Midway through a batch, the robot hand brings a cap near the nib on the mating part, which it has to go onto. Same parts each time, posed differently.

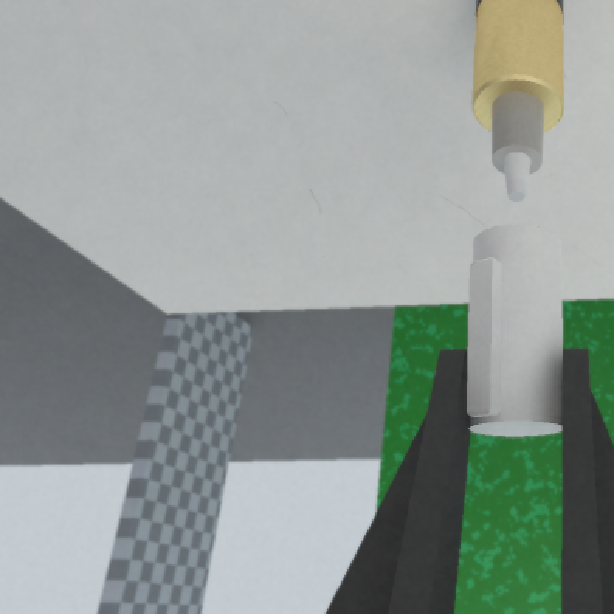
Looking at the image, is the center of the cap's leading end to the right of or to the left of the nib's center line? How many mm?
0.3 mm right

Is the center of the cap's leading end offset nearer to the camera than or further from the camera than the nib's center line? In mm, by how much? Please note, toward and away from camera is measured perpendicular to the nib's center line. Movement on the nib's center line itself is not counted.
3.6 mm nearer
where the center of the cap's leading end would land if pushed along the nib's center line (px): (518, 185)

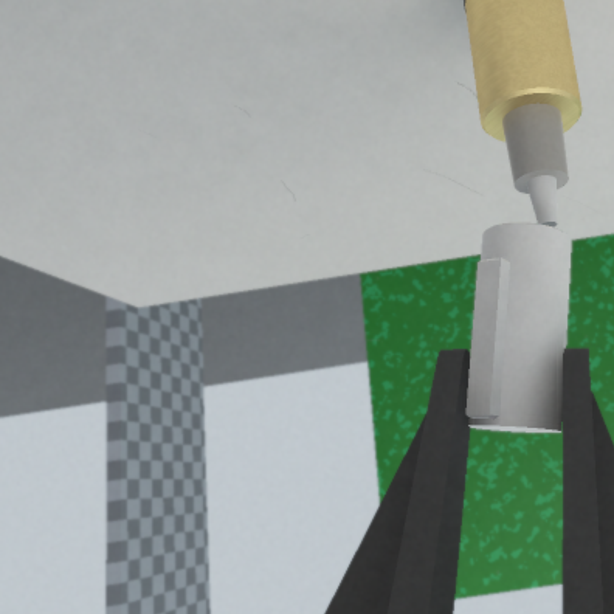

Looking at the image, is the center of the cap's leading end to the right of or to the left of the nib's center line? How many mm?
3.9 mm left

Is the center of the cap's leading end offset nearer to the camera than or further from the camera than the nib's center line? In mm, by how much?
0.1 mm further
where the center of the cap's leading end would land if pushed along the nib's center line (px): (525, 228)

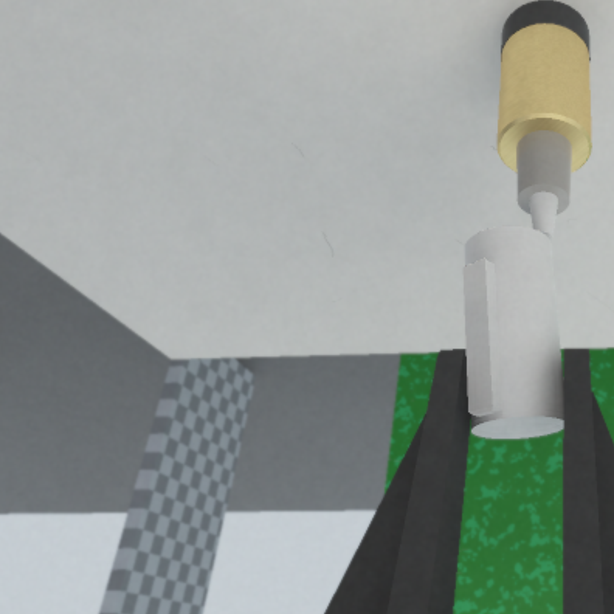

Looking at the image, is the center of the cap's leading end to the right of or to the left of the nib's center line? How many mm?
6.3 mm left
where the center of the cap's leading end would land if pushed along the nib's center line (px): (508, 236)

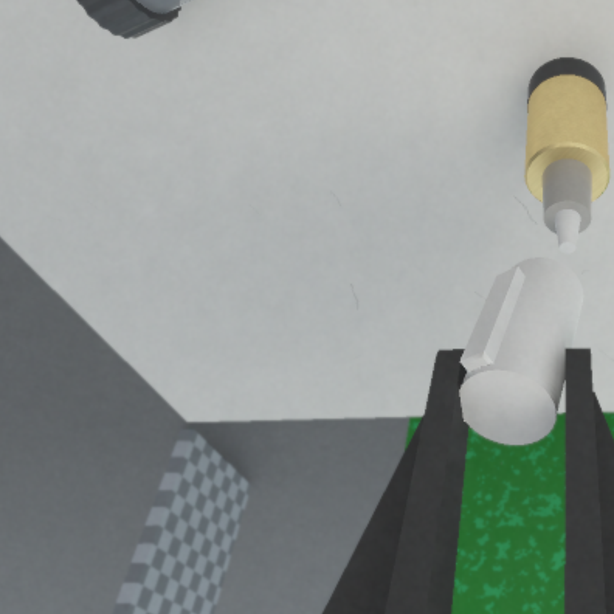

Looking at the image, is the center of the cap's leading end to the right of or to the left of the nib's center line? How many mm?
4.6 mm left

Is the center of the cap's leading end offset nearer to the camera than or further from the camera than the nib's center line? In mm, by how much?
2.2 mm further
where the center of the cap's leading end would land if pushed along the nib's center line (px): (544, 255)

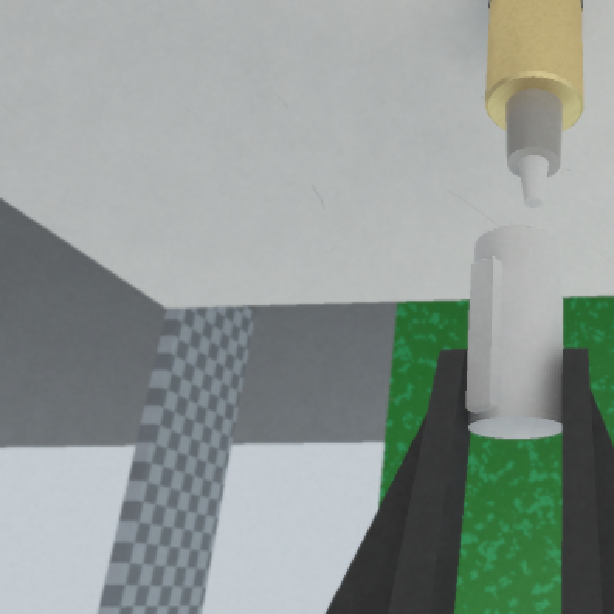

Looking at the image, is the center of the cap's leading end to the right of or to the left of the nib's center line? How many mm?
2.5 mm left

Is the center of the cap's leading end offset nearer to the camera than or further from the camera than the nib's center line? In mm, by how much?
4.5 mm further
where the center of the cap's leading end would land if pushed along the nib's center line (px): (519, 215)

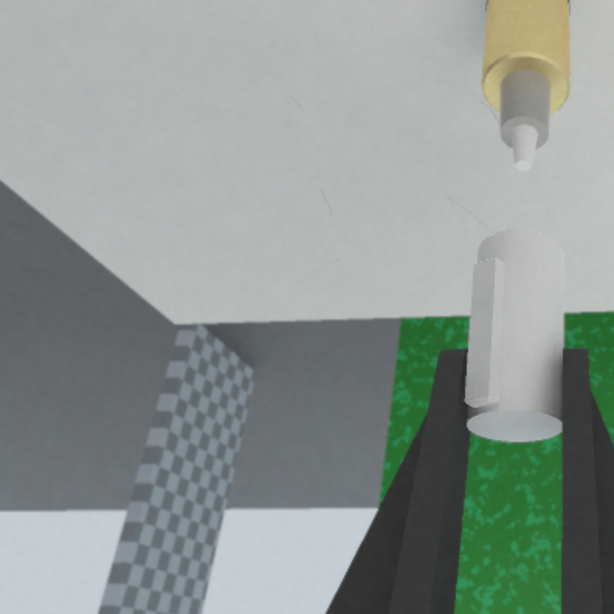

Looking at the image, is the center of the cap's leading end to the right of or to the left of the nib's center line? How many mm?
0.0 mm

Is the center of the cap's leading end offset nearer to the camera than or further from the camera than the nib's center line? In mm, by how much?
0.0 mm
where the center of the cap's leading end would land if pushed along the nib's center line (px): (523, 166)

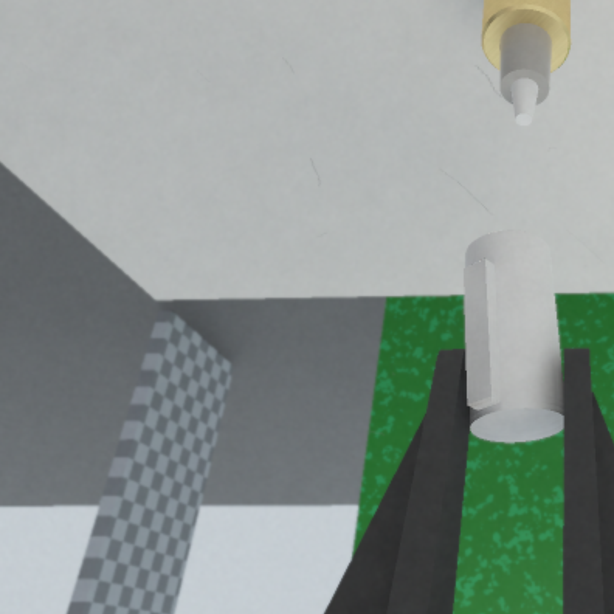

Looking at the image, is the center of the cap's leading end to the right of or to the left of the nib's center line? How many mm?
2.1 mm left

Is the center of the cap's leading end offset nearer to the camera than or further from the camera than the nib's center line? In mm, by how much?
6.3 mm further
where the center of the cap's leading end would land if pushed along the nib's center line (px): (512, 142)

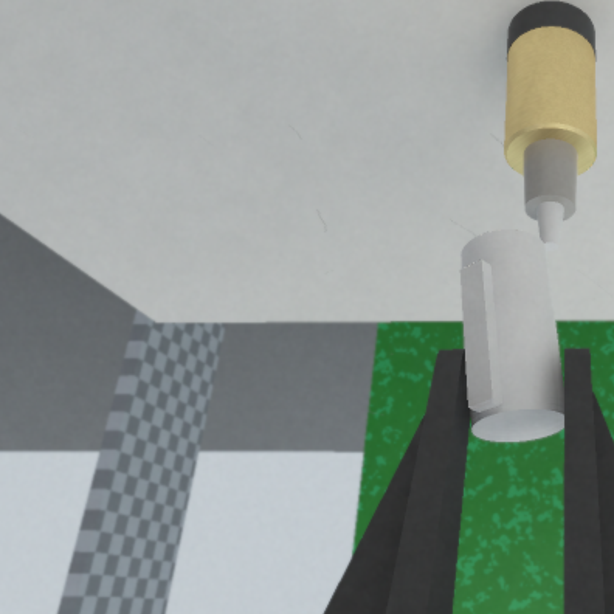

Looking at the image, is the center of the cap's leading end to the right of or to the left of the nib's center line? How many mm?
8.5 mm left

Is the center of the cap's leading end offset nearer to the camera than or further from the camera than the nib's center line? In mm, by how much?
2.1 mm nearer
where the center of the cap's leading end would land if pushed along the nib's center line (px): (504, 240)
